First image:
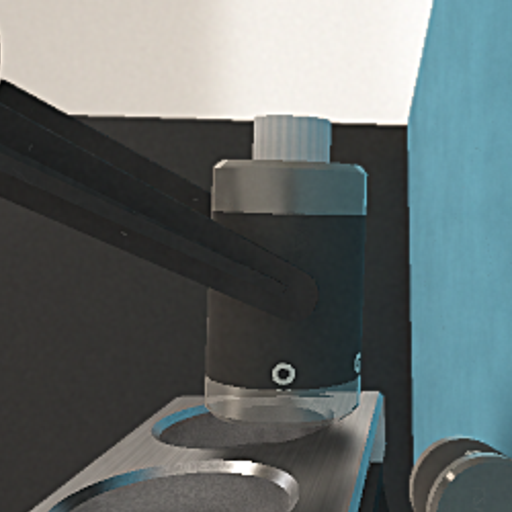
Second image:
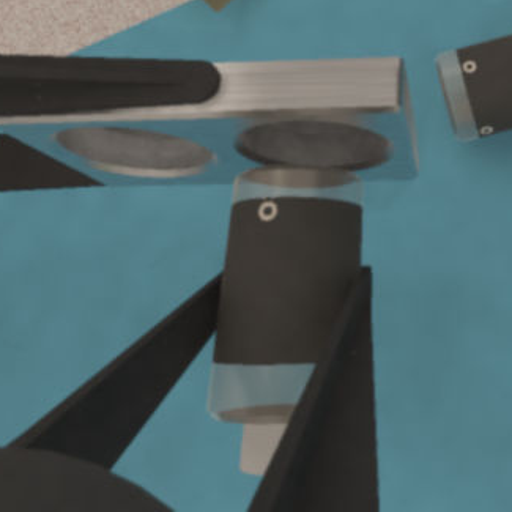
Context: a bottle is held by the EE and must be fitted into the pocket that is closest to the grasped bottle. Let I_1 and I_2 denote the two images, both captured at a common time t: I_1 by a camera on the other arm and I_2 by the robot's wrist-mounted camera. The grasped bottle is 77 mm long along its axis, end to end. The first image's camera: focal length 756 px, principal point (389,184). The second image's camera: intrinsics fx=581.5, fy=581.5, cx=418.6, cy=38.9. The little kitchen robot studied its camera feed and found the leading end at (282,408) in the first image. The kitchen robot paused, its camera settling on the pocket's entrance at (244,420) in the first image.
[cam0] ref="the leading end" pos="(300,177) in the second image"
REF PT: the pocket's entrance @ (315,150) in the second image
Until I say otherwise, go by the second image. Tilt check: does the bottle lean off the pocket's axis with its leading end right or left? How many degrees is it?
Left, 1.0°
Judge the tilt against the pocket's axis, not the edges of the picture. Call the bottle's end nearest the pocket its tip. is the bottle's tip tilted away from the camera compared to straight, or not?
no
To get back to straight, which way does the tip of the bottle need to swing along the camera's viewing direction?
Away from the camera
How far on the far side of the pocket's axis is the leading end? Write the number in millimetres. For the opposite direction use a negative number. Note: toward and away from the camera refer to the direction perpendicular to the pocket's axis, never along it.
13.6
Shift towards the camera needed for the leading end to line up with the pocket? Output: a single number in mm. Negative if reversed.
13.6
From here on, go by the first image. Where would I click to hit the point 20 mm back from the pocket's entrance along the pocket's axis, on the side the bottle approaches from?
(242,347)
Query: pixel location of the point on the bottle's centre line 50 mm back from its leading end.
(289,219)
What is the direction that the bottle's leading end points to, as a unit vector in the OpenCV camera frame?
[-0.03, 1.00, -0.02]
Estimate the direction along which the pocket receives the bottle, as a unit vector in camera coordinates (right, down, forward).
[0.04, 1.00, -0.03]
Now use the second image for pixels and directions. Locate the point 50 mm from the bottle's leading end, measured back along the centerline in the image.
(287,351)
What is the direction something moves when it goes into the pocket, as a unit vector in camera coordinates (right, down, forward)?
[-0.01, -0.87, 0.49]
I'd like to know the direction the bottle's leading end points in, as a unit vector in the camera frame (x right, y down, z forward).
[-0.01, -0.90, 0.43]
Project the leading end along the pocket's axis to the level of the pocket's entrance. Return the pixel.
(302,162)
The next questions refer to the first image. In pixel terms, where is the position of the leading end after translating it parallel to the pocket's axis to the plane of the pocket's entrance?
(283,426)
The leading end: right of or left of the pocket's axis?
Right
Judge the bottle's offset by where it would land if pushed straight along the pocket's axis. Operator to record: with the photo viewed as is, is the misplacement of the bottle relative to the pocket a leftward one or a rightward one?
Rightward
